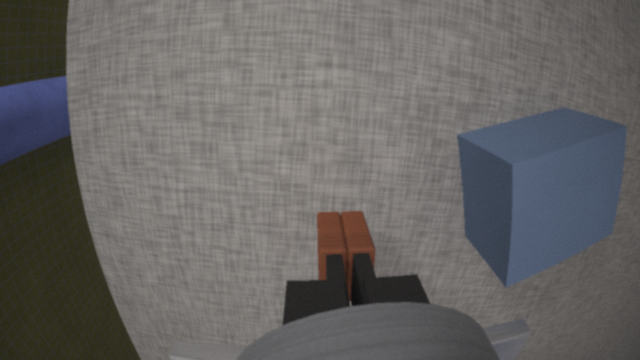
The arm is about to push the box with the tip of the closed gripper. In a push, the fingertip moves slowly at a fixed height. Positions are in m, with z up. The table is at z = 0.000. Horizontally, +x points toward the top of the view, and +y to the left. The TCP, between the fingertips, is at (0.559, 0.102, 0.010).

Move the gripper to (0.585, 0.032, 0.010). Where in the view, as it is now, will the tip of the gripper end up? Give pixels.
(502, 174)

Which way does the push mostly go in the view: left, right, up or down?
right

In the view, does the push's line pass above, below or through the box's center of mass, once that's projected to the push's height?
Above it

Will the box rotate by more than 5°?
Yes.
